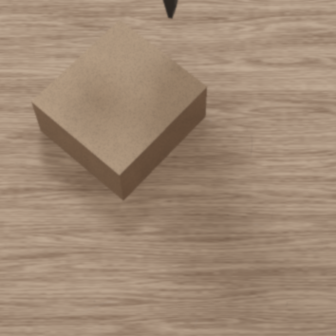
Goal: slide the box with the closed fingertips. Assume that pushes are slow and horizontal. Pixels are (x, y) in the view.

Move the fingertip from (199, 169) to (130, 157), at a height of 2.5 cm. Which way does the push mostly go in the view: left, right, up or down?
left

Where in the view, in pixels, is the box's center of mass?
(121, 109)

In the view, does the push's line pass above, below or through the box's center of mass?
Below it

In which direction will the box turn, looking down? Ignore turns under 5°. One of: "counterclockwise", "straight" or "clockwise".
clockwise
